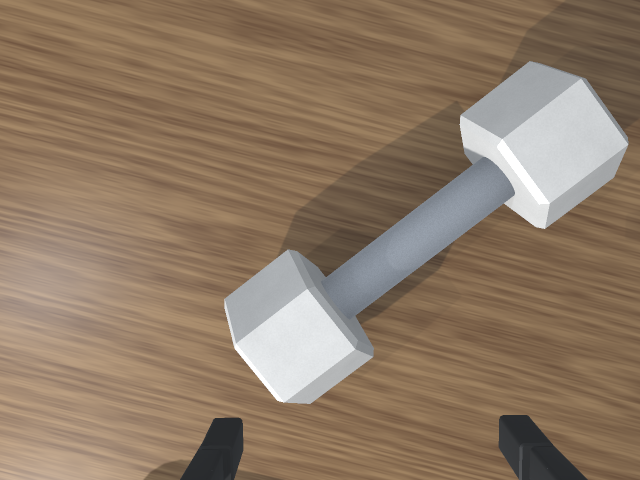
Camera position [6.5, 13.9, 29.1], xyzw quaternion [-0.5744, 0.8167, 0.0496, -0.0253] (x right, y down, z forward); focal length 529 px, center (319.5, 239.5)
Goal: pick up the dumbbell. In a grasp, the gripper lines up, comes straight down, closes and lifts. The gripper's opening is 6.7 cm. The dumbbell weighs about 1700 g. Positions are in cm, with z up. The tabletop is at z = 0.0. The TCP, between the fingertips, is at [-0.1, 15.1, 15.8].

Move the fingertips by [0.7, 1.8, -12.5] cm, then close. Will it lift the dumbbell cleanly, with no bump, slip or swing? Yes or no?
No
